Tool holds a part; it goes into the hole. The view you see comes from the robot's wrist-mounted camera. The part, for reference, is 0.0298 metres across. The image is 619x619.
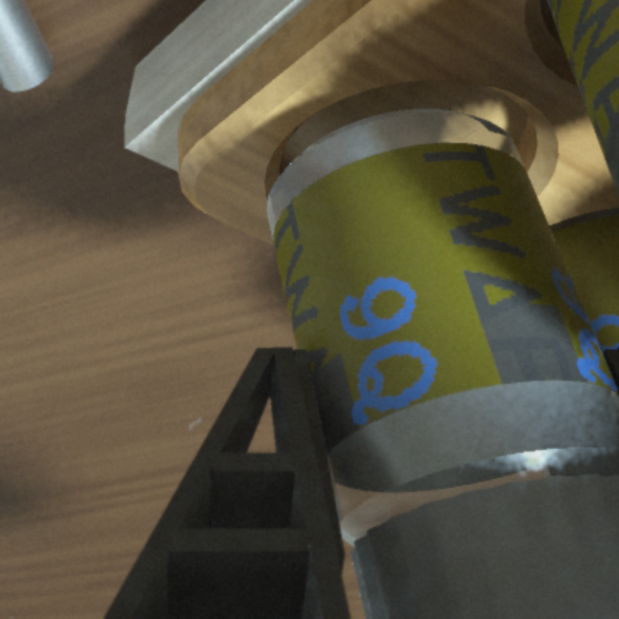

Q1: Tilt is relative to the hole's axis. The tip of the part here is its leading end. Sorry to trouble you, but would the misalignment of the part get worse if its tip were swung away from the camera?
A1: No

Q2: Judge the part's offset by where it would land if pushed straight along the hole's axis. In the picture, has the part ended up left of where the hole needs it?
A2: Yes

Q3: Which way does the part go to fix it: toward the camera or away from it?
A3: Away from the camera, 5.1 mm.

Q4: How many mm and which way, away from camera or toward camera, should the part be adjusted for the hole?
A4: 5.1 mm away from the camera.

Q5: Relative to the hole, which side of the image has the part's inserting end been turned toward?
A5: Left
